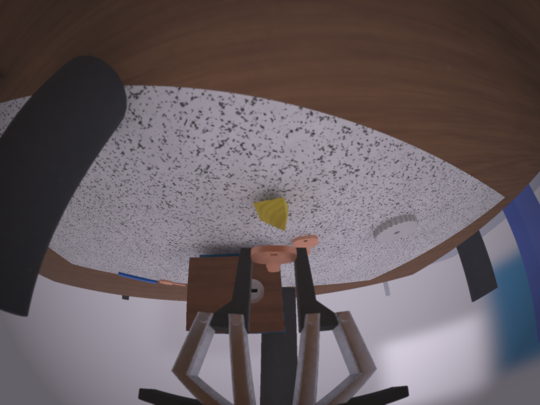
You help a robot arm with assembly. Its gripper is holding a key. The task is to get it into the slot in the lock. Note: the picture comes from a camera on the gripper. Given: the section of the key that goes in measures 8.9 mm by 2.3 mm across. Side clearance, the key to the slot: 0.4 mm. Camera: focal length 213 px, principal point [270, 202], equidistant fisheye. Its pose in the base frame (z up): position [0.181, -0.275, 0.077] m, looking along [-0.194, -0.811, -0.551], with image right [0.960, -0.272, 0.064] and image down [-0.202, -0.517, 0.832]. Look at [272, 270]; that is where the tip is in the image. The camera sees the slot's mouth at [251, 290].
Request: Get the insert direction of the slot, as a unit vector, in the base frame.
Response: [-0.25, -0.97, 0.00]

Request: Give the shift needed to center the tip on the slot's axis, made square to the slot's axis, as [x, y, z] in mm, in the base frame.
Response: [-17.8, 4.5, 8.5]

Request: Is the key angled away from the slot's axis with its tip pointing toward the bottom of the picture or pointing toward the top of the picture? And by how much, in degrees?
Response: up, 2°

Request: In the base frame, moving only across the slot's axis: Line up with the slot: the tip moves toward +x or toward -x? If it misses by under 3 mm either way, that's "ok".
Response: -x

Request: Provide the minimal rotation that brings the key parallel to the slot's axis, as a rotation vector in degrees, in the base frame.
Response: [-2, 1, 1]

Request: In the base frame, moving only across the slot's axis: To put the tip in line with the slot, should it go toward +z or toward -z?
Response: +z

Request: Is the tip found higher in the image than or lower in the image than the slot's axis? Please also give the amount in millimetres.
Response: higher, 9.6 mm

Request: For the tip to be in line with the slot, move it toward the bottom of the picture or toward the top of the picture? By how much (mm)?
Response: down, 9.6 mm

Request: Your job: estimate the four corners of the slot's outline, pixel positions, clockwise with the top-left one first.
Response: [245, 289], [257, 288], [257, 292], [245, 292]

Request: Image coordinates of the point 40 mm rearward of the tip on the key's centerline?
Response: [273, 253]

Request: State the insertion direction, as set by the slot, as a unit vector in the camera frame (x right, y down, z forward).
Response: [0.03, 0.55, 0.83]

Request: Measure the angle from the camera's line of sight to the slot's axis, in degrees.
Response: 12°

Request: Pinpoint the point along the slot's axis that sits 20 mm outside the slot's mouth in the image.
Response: [248, 286]

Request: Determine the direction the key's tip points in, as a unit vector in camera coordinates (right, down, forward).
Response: [0.00, 0.52, 0.86]

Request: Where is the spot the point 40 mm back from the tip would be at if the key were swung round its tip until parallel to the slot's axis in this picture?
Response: [271, 251]

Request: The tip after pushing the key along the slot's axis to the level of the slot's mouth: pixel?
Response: [273, 279]

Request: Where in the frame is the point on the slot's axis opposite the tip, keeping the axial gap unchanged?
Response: [247, 283]

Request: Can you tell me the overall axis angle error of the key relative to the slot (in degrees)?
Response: 3°
